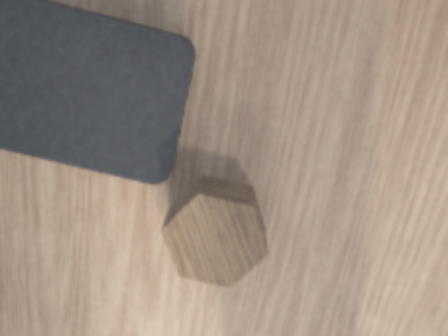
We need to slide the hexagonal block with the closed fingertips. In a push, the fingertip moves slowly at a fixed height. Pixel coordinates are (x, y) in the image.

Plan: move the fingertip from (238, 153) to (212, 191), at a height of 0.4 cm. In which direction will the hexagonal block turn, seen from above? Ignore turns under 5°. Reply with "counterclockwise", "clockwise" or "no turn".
counterclockwise
